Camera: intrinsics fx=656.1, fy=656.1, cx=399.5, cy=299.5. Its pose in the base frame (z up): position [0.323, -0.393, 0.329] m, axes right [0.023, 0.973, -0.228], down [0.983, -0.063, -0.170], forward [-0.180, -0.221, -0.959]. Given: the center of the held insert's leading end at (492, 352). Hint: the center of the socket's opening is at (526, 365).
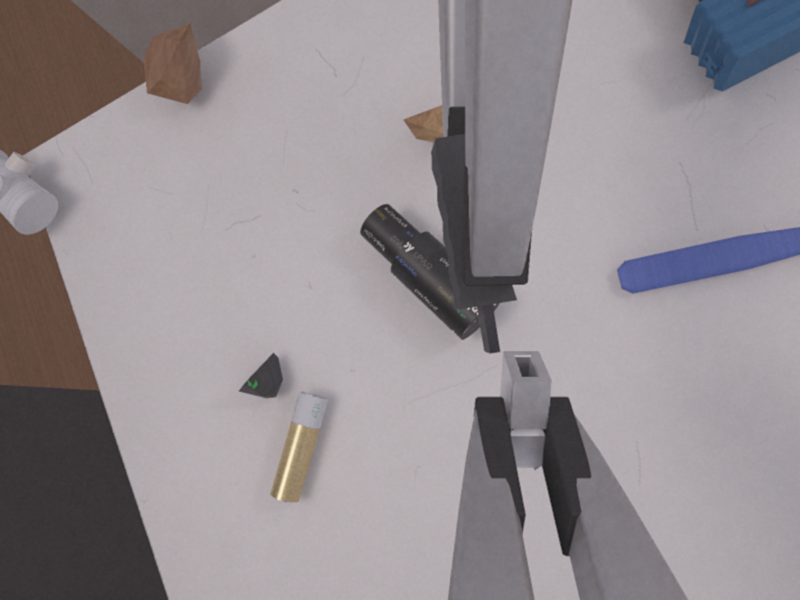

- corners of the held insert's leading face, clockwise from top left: (484, 351), (493, 350), (500, 352), (490, 353)
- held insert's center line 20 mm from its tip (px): (478, 266)
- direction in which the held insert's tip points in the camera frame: [0.16, 0.99, -0.02]
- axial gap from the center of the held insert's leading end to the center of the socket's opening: 2 mm
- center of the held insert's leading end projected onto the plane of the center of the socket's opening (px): (491, 359)
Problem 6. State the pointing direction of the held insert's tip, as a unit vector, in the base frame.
[0.98, 0.10, -0.19]
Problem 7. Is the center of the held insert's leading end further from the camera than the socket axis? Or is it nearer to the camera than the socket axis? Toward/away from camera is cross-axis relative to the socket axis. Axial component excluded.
further
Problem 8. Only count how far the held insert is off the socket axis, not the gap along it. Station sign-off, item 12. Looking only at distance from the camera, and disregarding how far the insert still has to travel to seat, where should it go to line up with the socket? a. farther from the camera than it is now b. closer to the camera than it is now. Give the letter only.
b
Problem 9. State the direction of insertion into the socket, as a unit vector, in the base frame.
[0.84, -0.14, -0.52]
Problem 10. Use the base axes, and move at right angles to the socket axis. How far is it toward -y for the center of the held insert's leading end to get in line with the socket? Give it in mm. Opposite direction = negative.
-8
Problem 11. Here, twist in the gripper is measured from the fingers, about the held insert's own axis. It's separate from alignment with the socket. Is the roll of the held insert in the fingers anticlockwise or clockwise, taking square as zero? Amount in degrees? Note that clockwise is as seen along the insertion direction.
anticlockwise, 2°
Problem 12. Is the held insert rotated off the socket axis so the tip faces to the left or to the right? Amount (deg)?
right, 13°
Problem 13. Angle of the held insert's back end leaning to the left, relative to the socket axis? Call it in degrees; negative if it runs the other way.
13
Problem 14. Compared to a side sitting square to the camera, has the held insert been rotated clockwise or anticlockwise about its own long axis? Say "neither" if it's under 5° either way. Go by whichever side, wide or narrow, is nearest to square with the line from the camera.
anticlockwise
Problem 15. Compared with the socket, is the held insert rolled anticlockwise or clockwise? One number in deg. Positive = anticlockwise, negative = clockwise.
4
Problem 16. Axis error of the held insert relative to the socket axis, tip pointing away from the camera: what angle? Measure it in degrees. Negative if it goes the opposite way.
-21
